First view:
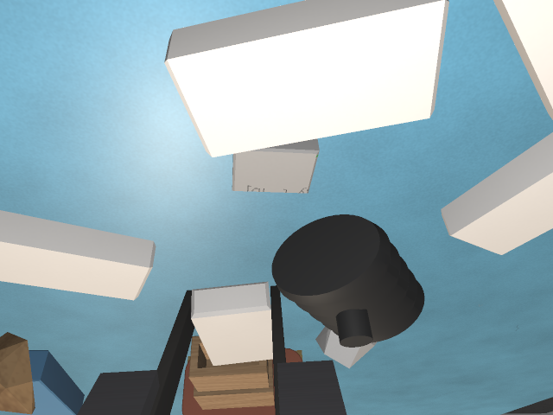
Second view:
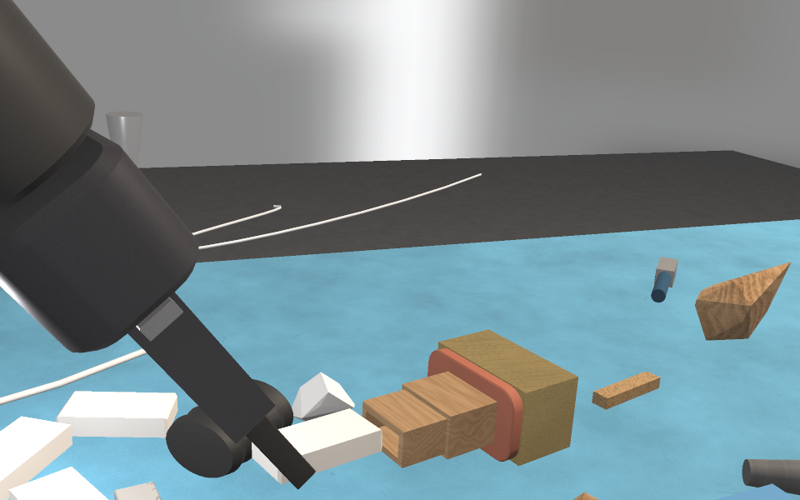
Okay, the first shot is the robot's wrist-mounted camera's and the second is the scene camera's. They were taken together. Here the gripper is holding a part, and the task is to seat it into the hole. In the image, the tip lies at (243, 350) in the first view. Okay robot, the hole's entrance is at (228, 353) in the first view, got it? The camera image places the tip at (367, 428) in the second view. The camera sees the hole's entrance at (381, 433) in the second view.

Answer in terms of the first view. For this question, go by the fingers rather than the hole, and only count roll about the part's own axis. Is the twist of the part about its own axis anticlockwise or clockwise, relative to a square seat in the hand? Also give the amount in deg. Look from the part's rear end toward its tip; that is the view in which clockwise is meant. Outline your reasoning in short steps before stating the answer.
Across its tip, its midline runs from (216, 354) to (271, 347)
Square in the fingers, that would run from (216, 352) to (271, 349)
So it's rolled about 3° anticlockwise
=> 3 deg anticlockwise

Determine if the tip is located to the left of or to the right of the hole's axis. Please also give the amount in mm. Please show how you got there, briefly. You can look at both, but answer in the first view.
Tip at (243, 350), hole at (228, 353)
Gap along the axis ≈ 3.1 mm
Pushed straight in, it lands at (244, 353)
Its miss has a component of 15.5 px to the right
Scale that way ≈ 2.32 px/mm
Offset = 15.5 / 2.32 = 6.7 mm
=> 6.7 mm right

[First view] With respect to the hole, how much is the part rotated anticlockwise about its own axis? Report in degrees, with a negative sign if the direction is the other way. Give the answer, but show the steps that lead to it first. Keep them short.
Across its tip, its midline runs from (216, 354) to (271, 347)
Matched to the hole, that would run from (216, 352) to (271, 349)
So it's rolled about 3° anticlockwise
=> 3
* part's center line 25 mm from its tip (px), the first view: (238, 329)
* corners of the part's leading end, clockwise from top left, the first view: (216, 344), (270, 338), (272, 357), (216, 363)
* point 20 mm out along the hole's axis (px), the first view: (223, 337)
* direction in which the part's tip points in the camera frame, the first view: [0.02, 0.62, 0.79]
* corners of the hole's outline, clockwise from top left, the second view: (366, 410), (398, 436), (397, 457), (365, 431)
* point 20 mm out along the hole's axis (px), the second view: (343, 445)
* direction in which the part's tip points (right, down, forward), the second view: [0.81, -0.14, 0.57]
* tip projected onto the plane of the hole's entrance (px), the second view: (373, 426)

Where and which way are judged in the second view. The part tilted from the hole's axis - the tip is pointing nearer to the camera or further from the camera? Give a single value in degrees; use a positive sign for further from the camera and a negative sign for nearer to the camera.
0

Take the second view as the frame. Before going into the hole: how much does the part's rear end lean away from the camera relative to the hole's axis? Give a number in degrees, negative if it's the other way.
0
